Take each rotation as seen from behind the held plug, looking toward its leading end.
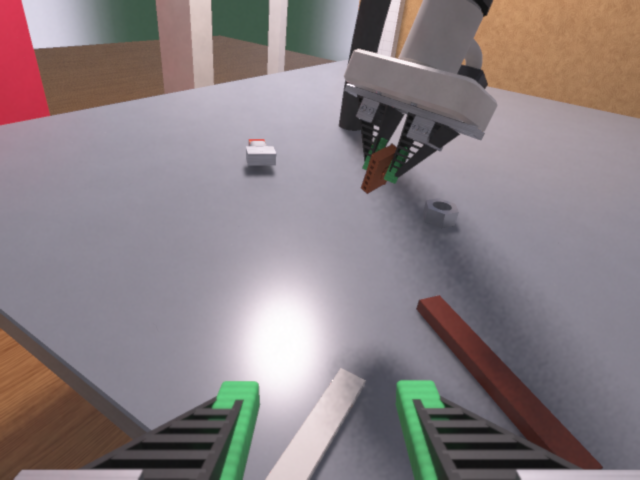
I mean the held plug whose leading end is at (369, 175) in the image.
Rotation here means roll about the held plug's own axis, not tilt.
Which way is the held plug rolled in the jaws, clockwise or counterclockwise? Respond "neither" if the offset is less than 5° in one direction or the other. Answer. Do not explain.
counterclockwise
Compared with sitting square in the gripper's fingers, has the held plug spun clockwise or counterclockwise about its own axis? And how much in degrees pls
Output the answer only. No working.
counterclockwise, 19°
